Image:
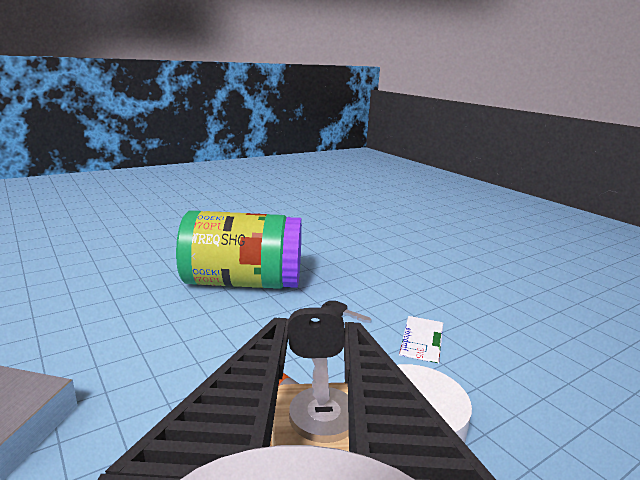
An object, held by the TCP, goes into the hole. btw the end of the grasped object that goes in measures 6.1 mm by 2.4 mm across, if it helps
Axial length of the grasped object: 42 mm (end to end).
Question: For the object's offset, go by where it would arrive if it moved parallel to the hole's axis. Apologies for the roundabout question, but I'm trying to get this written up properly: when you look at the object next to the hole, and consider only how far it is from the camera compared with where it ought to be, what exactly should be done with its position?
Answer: Move it closer to the camera

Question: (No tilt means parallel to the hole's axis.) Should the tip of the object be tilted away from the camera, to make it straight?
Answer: No

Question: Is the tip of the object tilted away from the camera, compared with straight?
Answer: Yes

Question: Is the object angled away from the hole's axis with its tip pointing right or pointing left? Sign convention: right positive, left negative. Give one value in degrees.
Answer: 6

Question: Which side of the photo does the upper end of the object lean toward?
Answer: The left.
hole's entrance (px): (323, 409)
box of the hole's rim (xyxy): [314, 406, 333, 412]
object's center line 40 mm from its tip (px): (314, 315)
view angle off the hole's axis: 48°
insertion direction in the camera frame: [-0.05, 0.93, 0.37]
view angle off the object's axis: 43°
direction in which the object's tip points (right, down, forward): [0.06, 0.88, 0.47]

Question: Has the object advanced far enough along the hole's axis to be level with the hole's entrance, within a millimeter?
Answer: yes
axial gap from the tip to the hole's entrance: 0.4 mm
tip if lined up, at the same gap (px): (324, 408)
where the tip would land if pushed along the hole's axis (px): (321, 403)
